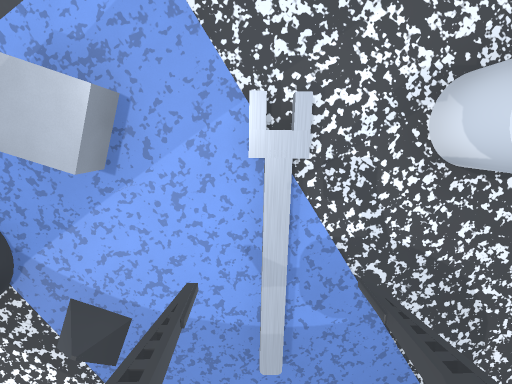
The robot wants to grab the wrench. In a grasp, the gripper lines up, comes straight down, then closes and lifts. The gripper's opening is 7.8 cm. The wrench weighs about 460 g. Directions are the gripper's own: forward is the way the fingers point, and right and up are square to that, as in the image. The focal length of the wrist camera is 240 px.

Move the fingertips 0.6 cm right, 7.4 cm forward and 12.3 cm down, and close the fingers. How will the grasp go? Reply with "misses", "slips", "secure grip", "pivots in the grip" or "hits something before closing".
pivots in the grip

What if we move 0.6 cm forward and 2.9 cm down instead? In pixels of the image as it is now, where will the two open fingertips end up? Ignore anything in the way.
[204, 327] and [349, 323]

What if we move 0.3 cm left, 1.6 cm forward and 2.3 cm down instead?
[202, 305] and [337, 301]

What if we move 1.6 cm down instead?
[200, 314] and [355, 310]

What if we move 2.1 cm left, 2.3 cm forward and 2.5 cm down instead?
[174, 302] and [304, 299]

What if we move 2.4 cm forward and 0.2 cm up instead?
[207, 259] and [340, 255]

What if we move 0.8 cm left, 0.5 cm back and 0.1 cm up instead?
[178, 291] and [345, 287]

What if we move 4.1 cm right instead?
[281, 284] and [440, 280]

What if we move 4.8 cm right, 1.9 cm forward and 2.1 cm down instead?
[291, 297] and [424, 294]
